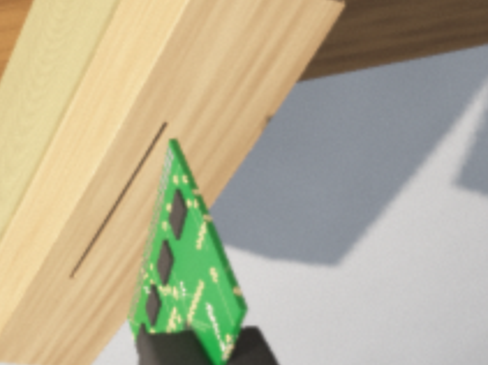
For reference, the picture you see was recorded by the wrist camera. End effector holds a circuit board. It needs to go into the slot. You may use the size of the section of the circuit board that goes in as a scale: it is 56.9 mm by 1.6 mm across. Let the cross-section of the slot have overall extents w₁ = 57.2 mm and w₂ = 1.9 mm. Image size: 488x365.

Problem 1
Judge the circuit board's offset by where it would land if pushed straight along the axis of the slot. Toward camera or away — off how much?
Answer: 8.6 mm toward the camera.
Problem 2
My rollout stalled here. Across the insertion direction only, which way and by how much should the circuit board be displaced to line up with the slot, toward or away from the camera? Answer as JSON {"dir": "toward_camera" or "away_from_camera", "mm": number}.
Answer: {"dir": "away_from_camera", "mm": 8.6}
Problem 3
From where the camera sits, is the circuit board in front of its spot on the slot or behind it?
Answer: in front
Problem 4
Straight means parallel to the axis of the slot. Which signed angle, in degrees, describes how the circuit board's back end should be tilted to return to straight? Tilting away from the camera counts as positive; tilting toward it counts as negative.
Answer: +2°
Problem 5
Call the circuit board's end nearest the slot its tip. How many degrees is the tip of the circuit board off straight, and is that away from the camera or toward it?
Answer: 2°, away from the camera
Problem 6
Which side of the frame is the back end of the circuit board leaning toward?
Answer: Right
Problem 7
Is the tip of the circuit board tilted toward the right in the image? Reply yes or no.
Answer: no
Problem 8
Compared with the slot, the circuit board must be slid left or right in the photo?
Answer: Left
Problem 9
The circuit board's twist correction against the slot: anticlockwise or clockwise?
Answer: The twist correction is clockwise.
